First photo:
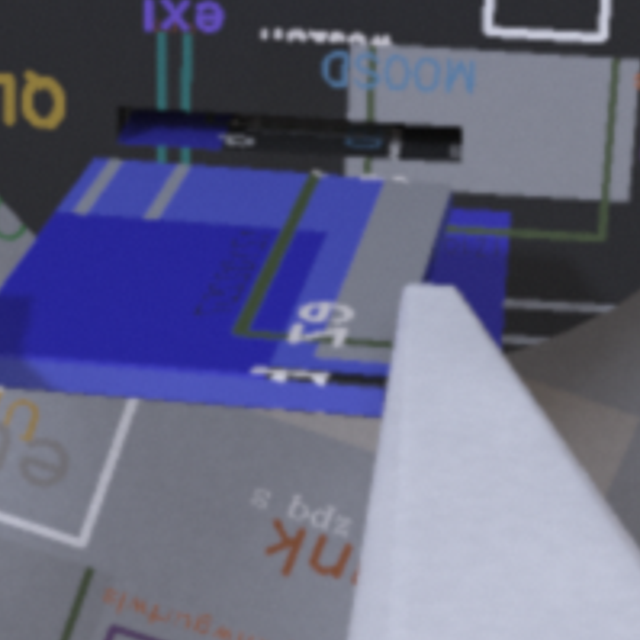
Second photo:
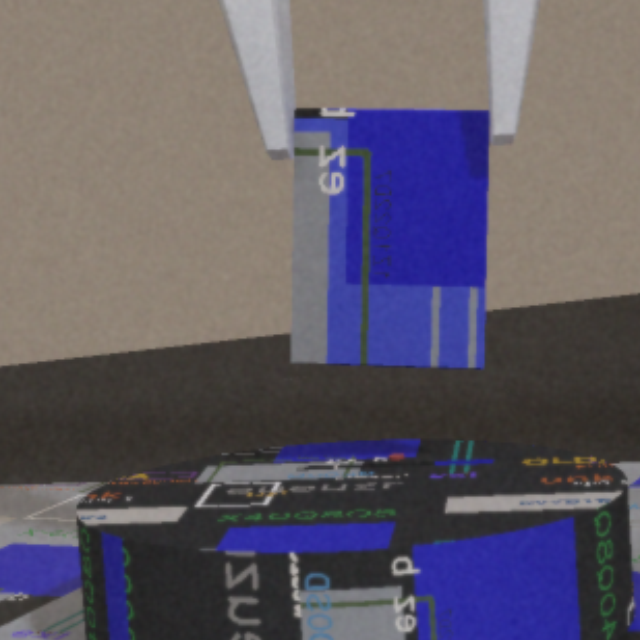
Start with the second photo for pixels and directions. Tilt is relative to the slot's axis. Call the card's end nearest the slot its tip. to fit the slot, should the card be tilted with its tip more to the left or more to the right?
right
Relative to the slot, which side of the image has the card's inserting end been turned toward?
Left
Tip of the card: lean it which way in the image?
Right
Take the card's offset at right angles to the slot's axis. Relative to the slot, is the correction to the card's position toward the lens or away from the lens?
Away from the lens
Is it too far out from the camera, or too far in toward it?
Too far in toward the camera, 0.9 mm.
